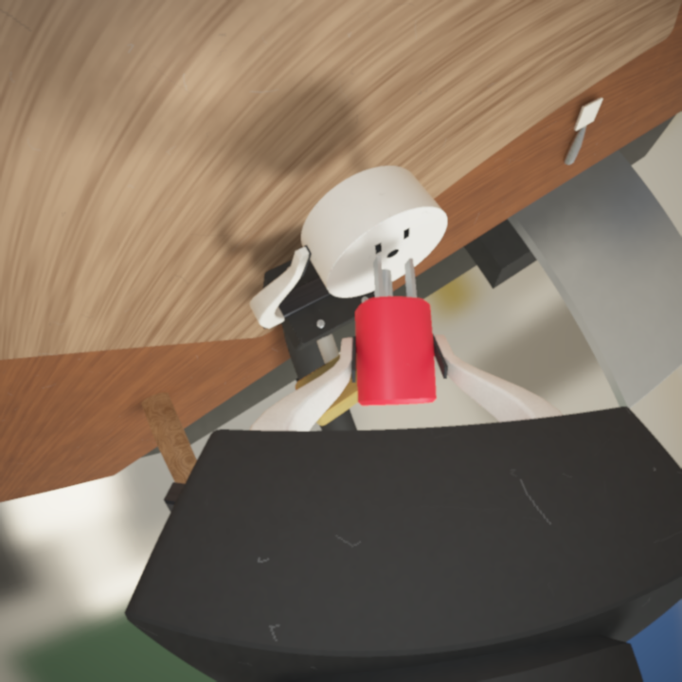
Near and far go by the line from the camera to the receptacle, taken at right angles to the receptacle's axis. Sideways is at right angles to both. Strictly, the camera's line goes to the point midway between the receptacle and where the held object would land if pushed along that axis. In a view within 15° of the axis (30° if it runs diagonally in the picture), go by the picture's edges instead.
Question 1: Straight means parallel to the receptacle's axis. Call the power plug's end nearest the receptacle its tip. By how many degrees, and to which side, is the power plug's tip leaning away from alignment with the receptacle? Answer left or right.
26.9 degrees, right
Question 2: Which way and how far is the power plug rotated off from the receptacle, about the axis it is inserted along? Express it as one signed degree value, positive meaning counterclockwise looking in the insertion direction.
-16.5°
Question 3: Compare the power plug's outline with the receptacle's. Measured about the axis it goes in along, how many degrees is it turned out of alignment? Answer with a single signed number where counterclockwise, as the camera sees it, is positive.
-16.5 degrees
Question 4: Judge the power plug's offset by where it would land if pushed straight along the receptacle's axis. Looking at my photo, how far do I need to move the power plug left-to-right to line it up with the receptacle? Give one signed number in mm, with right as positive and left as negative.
+5.1 mm
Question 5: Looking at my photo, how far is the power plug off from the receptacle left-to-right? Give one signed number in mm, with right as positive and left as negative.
-5.1 mm
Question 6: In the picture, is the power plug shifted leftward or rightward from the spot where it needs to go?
It's shifted leftward.
